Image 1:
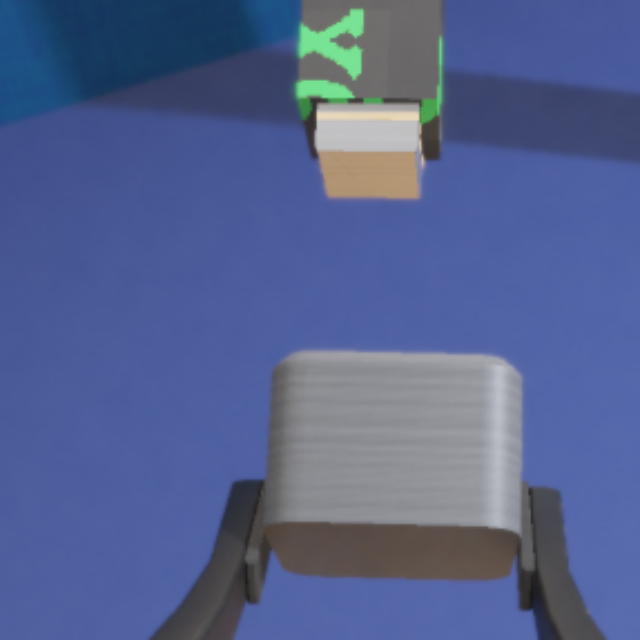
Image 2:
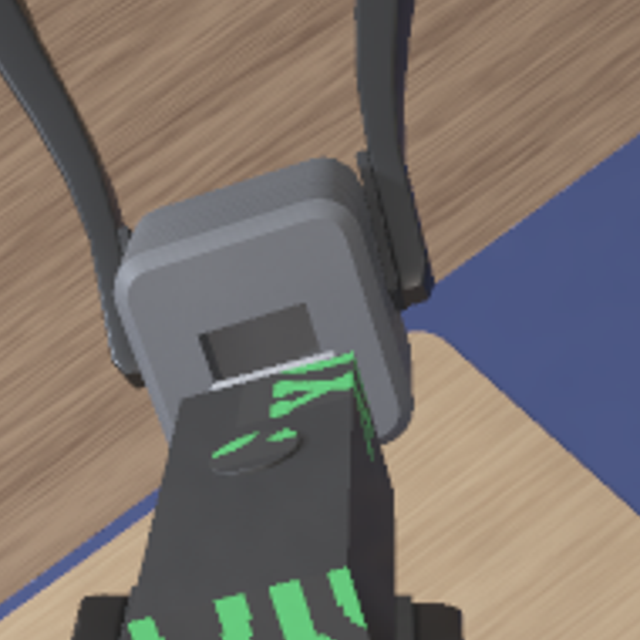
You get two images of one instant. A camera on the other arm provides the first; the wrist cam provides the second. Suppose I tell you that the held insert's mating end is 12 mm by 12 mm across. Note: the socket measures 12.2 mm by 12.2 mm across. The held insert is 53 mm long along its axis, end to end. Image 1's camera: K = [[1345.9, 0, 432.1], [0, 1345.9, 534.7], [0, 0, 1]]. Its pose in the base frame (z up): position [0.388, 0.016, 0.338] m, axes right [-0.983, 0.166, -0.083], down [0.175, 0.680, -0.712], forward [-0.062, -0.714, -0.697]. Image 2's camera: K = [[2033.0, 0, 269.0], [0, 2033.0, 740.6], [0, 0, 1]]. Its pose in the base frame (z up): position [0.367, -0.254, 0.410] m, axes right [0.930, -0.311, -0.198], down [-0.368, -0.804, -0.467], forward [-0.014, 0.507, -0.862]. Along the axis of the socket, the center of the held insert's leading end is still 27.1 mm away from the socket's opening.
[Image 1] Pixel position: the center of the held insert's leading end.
(370, 175)
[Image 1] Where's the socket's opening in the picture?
(401, 396)
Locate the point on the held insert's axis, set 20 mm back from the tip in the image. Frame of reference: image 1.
(376, 29)
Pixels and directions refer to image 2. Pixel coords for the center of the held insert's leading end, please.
(291, 423)
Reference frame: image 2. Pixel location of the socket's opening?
(268, 371)
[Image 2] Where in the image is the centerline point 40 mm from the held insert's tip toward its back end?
(272, 604)
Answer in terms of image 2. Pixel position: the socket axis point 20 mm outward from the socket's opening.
(259, 438)
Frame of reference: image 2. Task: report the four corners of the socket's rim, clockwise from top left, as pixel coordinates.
(197, 335), (305, 302), (339, 406), (233, 437)
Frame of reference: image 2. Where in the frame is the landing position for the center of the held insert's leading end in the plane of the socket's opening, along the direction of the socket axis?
(300, 332)
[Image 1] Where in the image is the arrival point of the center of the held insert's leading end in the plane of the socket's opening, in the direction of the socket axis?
(361, 387)
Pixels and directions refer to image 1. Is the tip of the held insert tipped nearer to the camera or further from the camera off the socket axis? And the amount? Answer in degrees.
0 degrees
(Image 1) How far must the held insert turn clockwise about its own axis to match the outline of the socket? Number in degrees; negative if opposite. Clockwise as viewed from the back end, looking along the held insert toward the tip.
-1
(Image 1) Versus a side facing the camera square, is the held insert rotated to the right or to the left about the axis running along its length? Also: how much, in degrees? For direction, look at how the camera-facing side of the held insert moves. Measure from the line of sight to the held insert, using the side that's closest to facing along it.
left, 5 degrees
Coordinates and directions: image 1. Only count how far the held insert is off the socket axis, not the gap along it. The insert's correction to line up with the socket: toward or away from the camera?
Away
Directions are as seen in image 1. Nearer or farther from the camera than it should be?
nearer
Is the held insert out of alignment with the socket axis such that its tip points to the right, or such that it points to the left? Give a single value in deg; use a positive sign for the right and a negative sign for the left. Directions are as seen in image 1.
0
